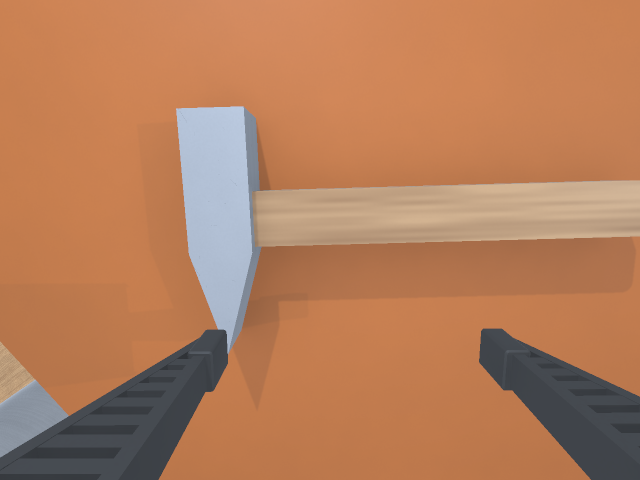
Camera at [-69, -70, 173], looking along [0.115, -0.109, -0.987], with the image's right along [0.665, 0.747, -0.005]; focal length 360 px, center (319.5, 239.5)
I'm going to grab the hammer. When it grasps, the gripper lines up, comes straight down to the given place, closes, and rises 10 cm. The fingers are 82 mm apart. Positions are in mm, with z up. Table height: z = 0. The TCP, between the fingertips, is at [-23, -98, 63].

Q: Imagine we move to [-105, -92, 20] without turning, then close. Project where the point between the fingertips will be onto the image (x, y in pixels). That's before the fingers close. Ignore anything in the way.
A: [225, 152]

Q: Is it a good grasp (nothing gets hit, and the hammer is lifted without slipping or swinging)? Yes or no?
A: Yes
